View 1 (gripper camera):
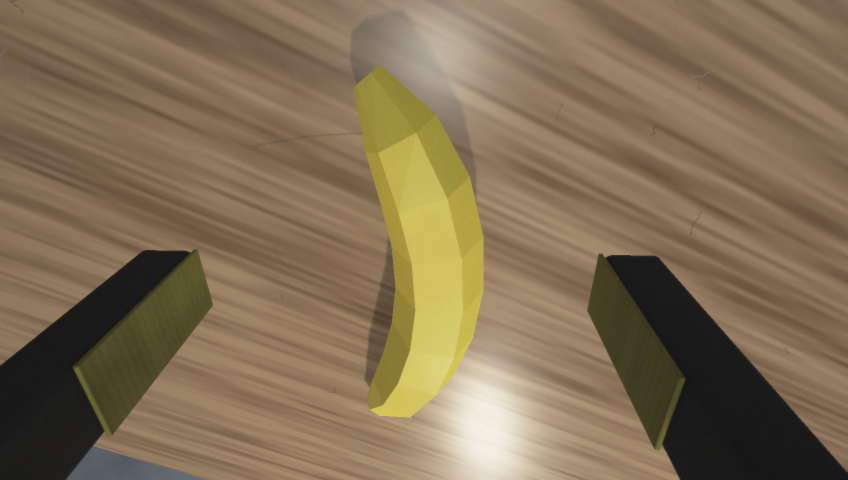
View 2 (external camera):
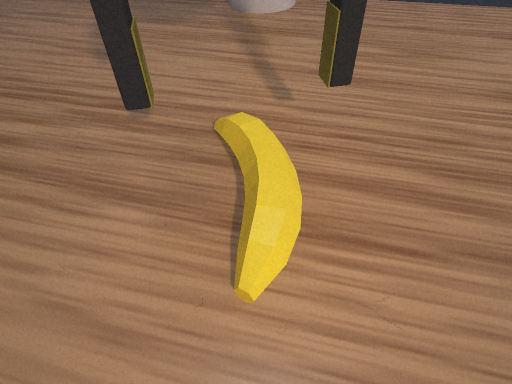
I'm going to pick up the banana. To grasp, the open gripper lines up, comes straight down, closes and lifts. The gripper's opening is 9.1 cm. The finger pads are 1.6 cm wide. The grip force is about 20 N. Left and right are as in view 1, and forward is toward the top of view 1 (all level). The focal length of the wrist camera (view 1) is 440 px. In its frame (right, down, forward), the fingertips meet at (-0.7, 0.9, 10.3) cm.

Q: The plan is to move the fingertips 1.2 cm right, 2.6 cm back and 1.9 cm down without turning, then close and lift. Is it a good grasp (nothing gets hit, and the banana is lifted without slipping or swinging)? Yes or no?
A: No

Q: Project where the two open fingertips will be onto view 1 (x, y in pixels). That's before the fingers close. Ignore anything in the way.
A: (294, 318) and (597, 323)
